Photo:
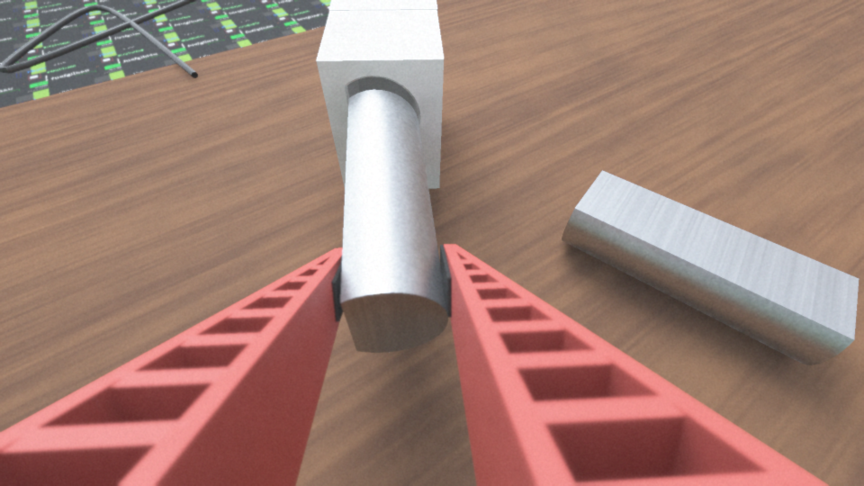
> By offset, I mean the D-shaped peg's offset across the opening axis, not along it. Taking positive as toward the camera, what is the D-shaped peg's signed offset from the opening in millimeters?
-2 mm
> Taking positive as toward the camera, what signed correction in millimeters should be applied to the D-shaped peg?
+2 mm
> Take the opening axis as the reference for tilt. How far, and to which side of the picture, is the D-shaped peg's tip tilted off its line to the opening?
3° to the left
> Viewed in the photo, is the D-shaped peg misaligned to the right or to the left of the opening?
Right
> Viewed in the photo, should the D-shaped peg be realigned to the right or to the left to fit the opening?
Left
